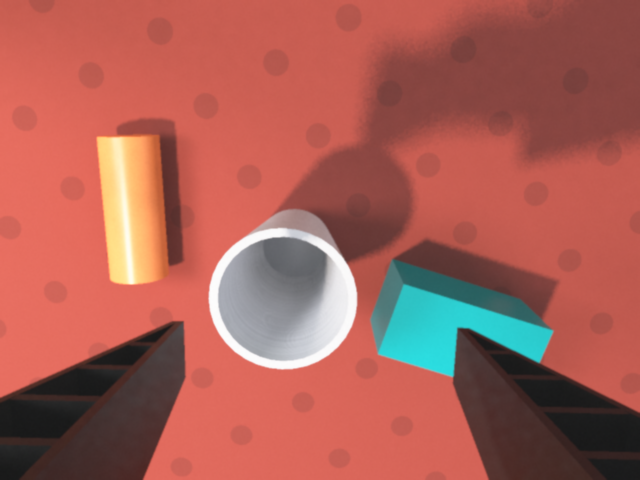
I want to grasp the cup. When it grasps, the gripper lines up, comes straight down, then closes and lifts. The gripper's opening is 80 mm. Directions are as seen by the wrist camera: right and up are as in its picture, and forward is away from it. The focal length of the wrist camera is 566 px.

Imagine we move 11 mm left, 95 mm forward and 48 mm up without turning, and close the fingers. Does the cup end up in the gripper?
No
